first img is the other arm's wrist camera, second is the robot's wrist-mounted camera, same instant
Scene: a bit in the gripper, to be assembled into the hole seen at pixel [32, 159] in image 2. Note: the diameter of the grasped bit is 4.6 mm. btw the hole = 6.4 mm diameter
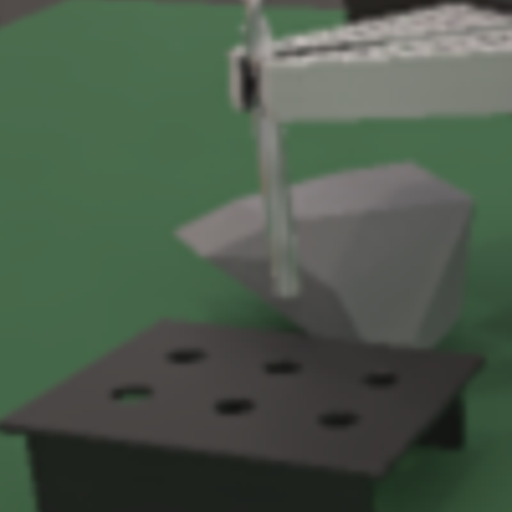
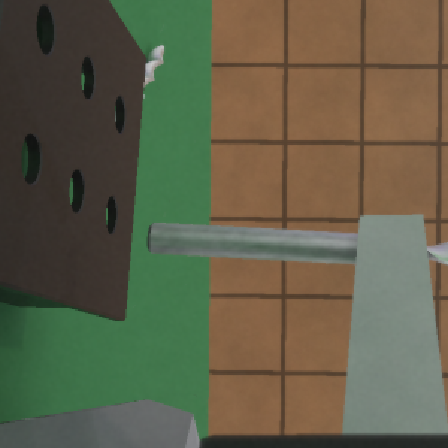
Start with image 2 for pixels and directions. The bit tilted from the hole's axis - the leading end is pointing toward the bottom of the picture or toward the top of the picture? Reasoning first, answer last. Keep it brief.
Leading end at (149, 237)
30 mm back along its center line: (352, 248)
If it were straight, that would be at (353, 239)
The difference has a component of 9.5 px toward the bottom of the picture
At about 6.79 px/mm, that's 9.5 / 6.79 = 1.4 mm
Its rear end leans asin(1.4 / 30) = 3° that way, so its leading end points toward the top of the picture
Answer: up

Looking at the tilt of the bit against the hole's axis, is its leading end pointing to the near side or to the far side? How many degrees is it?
near side, 3°

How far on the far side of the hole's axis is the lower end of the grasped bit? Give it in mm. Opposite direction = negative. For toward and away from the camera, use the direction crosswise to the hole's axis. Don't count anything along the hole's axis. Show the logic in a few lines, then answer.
Image 2: leading end at (149, 237), hole at (32, 159)
Image 1: leading end at (288, 295), hole at (380, 378)
Let g be the gap along the axis, d the offset away from image 2's camera, and s the offset downward in image 2
s ≈ 10.6 mm
In image 2 it looks 16.2 mm out along the axis: 0.93 g + 0.37 d - 0.02 s = 16.2
In image 1 it looks -14.9 mm across the axis (right is positive): -0.98 d + 0.17 s = -14.9
Solving: g = 10.9 mm, d = 17.0 mm
Answer: 17.0

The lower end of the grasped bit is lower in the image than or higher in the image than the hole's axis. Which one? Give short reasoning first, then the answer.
Leading end at (149, 237), hole at (32, 159)
Gap along the axis ≈ 11.0 mm
Pushed straight in, it lands at (75, 237)
Its miss has a component of 77.1 px toward the bottom of the picture
Scale that way ≈ 7.27 px/mm
Offset = 77.1 / 7.27 = 10.6 mm
Answer: lower

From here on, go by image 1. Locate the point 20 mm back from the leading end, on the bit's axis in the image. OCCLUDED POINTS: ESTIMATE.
(274, 181)

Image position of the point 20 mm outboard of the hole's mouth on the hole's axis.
(375, 267)

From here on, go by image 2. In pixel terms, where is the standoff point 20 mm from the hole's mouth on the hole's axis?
(188, 160)

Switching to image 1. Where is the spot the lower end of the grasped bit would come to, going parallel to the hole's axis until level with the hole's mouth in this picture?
(293, 353)

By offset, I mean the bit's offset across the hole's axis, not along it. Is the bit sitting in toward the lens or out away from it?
out

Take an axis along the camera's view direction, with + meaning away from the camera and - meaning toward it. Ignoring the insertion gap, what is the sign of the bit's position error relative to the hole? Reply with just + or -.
+
